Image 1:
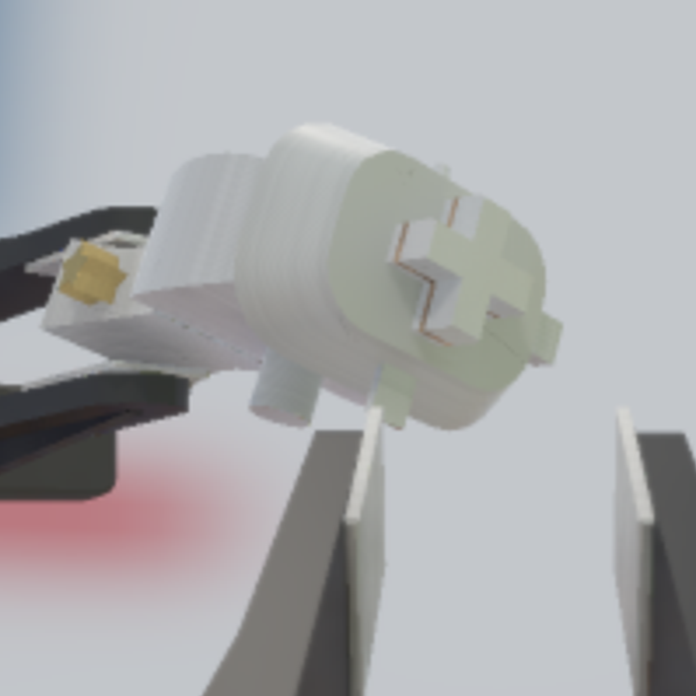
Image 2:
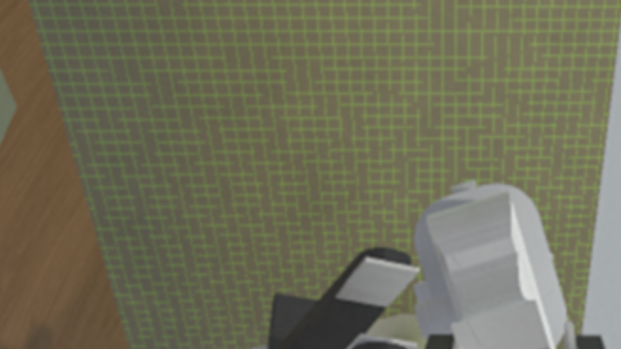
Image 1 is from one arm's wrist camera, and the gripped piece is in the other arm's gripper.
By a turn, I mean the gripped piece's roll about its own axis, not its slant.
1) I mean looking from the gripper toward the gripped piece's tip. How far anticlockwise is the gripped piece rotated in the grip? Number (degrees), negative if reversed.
16.2
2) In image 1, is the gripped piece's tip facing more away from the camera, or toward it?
toward
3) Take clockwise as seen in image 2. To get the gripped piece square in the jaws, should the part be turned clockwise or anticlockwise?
clockwise
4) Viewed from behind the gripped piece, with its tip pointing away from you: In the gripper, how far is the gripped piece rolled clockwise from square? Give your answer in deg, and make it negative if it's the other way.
-16.2
